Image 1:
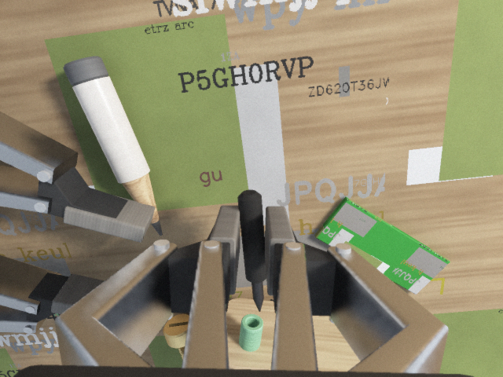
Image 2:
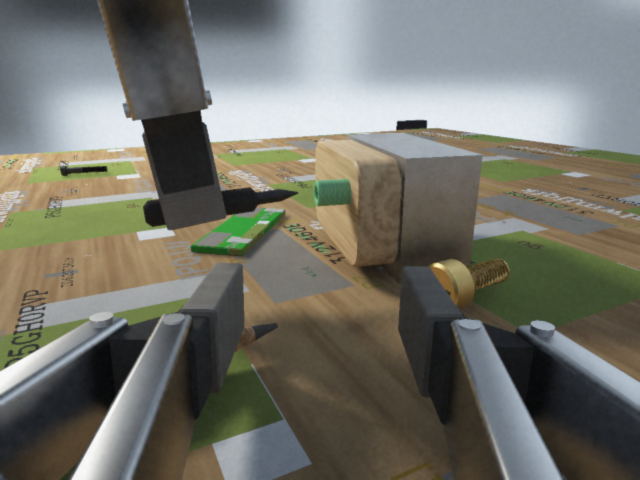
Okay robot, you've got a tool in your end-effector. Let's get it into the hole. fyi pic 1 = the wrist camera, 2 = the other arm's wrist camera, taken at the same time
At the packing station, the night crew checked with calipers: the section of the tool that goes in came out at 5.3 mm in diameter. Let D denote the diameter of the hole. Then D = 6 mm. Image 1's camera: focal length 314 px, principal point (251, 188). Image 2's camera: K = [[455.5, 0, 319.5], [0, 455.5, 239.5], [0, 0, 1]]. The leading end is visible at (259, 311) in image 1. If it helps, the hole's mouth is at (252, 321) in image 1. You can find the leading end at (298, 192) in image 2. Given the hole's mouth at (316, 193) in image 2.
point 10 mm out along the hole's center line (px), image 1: (254, 306)
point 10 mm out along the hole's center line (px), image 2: (292, 195)
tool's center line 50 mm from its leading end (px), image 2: (177, 209)
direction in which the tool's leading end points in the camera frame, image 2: [0.91, -0.17, 0.37]
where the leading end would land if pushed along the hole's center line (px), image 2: (314, 191)
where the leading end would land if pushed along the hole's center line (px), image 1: (257, 322)
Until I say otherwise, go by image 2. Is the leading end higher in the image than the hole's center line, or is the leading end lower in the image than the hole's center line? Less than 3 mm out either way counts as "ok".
ok
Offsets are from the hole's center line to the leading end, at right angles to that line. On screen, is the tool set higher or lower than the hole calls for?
higher
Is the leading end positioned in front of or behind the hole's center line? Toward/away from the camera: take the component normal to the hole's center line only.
behind
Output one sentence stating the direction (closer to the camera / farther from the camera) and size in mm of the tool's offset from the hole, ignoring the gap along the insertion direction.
The tool is 2.6 mm farther from the camera.
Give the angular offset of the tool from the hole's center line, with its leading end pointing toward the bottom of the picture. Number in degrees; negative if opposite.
-4
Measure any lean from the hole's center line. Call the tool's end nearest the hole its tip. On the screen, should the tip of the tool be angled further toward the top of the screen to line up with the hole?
No
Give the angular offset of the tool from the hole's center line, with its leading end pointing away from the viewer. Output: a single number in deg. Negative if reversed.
10
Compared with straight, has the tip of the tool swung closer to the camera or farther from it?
farther
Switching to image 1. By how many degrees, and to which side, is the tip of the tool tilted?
11° to the right
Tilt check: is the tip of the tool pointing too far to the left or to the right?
right
